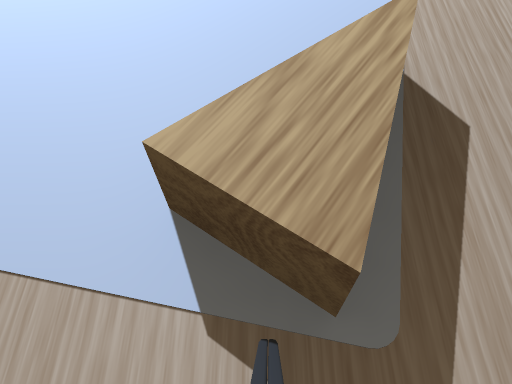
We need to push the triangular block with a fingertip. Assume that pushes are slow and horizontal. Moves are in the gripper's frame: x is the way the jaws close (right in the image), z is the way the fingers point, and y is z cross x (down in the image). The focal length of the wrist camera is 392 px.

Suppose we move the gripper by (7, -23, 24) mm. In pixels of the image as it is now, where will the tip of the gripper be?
(293, 235)

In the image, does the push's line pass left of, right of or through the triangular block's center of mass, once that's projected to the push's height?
Through it

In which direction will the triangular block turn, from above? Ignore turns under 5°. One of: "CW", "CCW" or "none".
none

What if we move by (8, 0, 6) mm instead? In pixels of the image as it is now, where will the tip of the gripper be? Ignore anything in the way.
(294, 333)

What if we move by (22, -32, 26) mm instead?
(341, 209)

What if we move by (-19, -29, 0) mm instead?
(197, 244)
